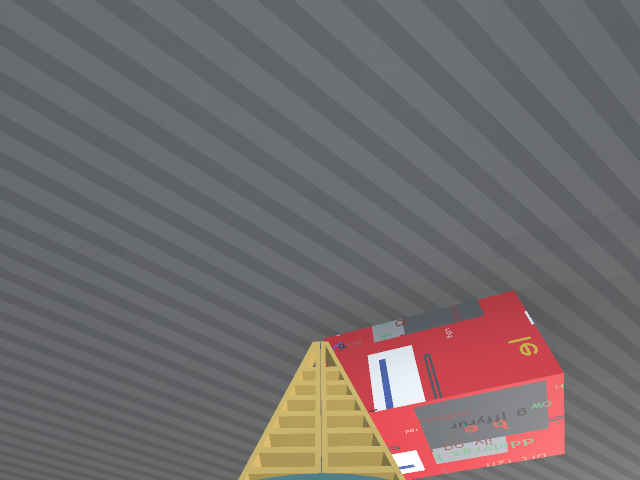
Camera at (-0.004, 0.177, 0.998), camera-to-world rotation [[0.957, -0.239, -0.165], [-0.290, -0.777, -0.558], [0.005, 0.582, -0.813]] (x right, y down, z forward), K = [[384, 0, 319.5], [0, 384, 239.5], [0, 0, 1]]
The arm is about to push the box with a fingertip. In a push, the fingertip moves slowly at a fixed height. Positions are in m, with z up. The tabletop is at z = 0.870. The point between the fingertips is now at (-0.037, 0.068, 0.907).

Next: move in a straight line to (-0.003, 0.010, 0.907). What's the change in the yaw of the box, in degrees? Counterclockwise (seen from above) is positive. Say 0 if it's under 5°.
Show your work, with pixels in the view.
The push goes from (320, 349) to (432, 416).
In the view, it goes mostly right.
The center of mass is at (437, 393). Projected to the push's height, it's at (446, 425).
The push's line passes through the center of mass.
Pushing right, through the center of mass, slides it with almost no turn.
Answer: 0

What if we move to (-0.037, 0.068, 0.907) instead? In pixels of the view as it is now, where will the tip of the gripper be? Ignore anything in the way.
(320, 349)

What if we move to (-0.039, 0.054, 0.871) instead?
(324, 305)

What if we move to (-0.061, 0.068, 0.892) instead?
(262, 329)

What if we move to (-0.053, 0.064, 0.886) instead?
(286, 321)
